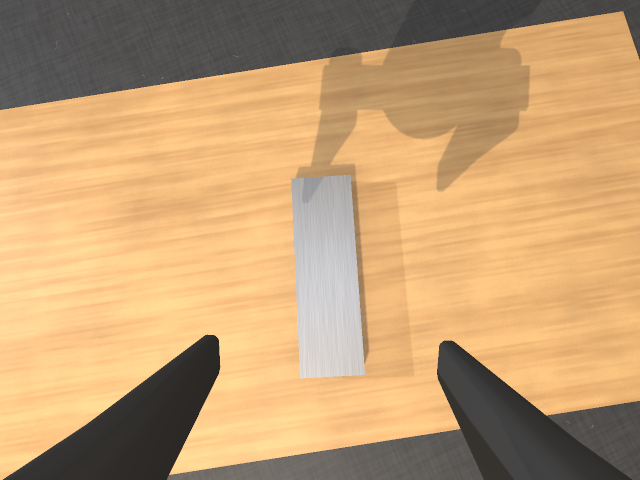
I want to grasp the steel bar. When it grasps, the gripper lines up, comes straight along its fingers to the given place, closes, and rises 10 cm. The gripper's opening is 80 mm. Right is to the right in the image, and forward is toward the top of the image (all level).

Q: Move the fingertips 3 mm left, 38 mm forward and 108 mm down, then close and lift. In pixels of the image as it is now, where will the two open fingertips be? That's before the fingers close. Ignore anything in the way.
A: [266, 270] and [381, 272]

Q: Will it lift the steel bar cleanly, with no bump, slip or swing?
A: Yes

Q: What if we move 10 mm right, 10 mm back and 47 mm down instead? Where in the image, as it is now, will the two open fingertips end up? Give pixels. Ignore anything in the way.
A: [268, 359] and [430, 363]

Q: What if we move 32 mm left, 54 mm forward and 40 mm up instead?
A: [69, 179] and [356, 182]

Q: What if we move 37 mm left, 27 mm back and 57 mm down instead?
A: [181, 388] and [333, 392]

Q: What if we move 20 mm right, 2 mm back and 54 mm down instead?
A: [289, 340] and [443, 344]

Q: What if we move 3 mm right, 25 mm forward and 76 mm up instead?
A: [96, 274] and [601, 284]

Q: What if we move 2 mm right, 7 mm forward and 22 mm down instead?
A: [241, 328] and [426, 333]

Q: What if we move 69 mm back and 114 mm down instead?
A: [268, 431] and [389, 435]
